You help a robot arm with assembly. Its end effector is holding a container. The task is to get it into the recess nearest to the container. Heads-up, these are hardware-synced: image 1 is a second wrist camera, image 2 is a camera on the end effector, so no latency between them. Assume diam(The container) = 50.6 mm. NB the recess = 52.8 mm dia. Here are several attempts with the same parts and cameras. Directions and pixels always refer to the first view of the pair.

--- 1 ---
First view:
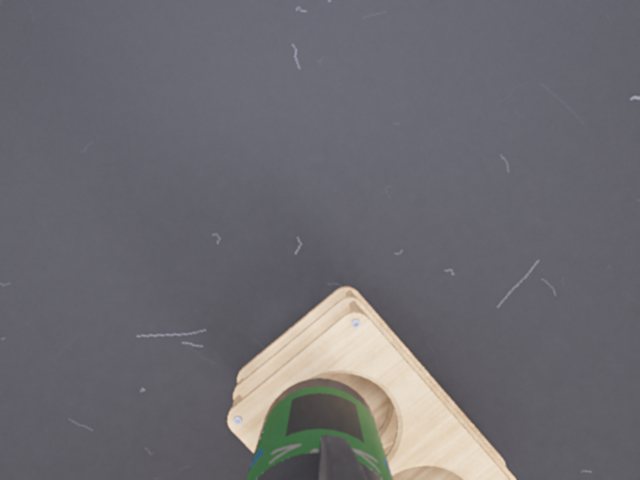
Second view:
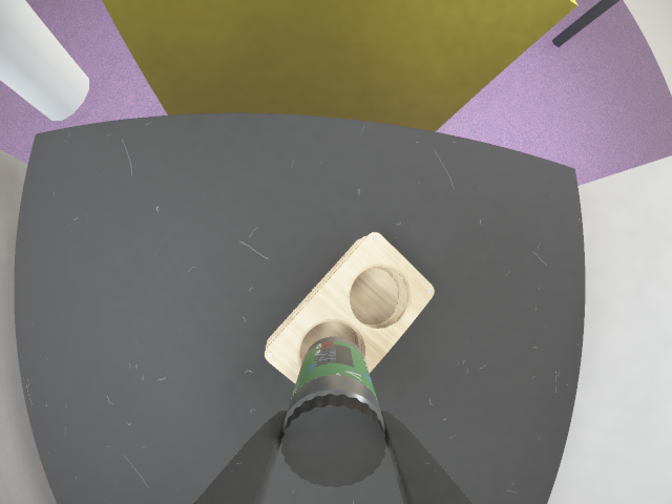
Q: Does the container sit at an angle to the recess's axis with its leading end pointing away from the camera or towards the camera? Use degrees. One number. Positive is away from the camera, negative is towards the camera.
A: 11

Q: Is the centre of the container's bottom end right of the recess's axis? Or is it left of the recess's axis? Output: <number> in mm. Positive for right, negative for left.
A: -10

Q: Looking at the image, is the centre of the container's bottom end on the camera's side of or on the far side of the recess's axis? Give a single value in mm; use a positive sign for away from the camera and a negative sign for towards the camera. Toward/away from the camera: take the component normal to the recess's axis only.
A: -2

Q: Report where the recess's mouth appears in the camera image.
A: (340, 429)

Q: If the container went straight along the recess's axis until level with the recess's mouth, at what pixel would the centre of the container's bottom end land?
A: (319, 428)

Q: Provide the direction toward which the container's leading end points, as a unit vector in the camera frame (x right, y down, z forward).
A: [0.00, 0.00, 1.00]

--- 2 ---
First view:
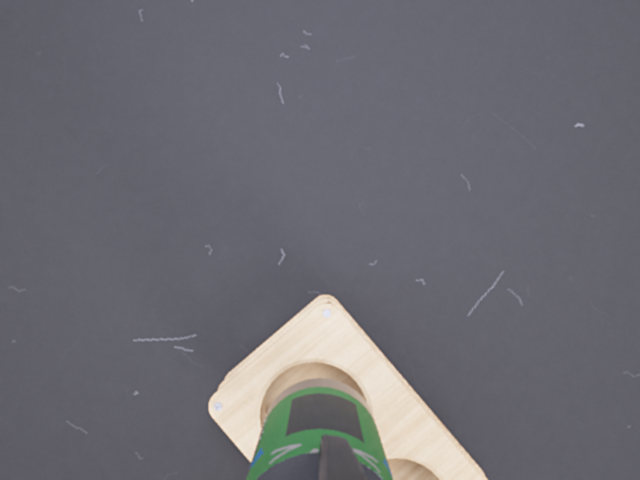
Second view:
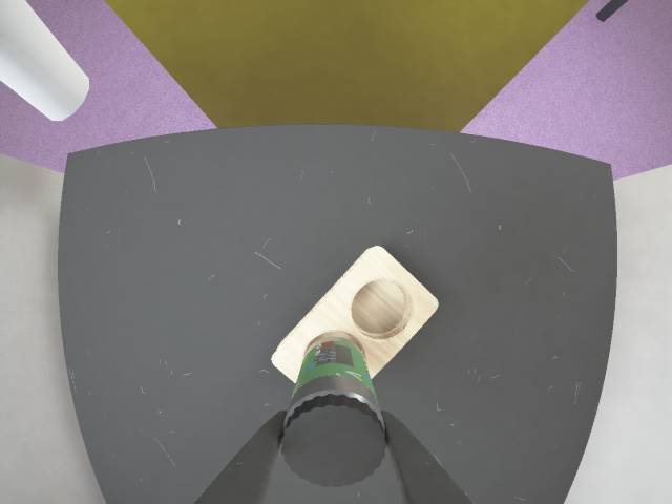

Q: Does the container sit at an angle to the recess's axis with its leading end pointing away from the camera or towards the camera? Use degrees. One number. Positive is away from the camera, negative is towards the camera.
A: 0

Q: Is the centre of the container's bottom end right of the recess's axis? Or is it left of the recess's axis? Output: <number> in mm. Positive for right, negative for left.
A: 3

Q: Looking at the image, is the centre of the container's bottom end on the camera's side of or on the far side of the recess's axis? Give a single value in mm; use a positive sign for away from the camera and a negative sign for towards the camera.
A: 1

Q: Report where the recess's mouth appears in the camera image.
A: (314, 417)

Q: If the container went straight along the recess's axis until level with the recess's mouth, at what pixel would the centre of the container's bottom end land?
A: (319, 419)

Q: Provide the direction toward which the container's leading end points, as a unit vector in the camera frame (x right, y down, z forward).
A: [0.00, 0.00, 1.00]

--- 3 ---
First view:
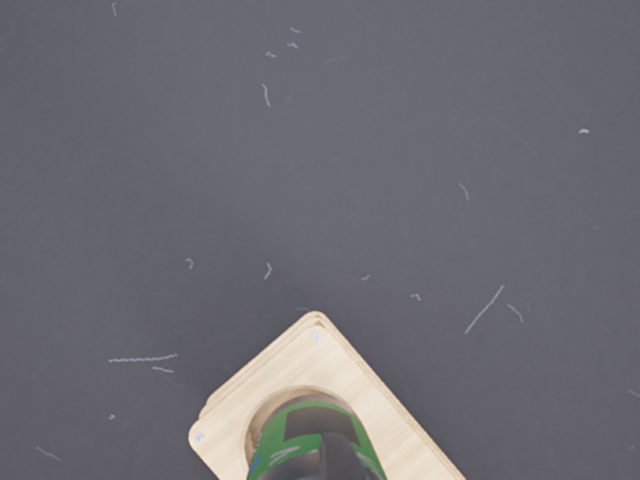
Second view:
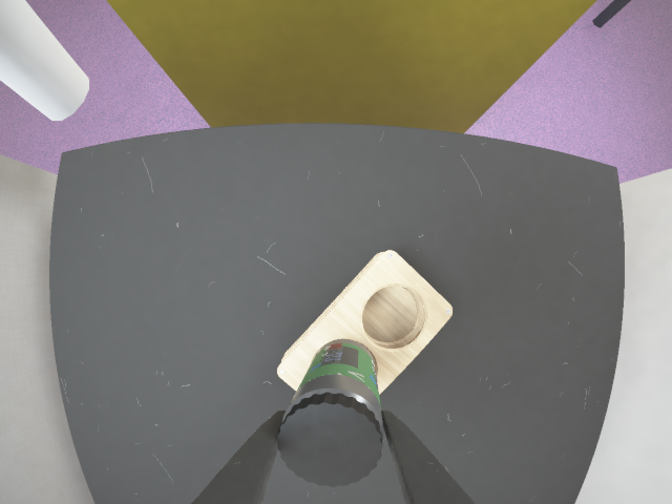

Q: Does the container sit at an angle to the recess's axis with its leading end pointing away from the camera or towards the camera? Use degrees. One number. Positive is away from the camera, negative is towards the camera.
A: 6

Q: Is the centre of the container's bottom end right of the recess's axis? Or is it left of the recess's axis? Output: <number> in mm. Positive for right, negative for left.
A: 5

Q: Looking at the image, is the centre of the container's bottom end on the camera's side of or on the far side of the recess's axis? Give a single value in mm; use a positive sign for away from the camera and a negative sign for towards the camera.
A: 1

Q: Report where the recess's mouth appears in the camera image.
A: (302, 447)

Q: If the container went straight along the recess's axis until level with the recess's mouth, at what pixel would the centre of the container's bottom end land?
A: (313, 448)

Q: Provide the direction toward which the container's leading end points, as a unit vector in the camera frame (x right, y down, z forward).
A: [-0.03, 0.08, 1.00]
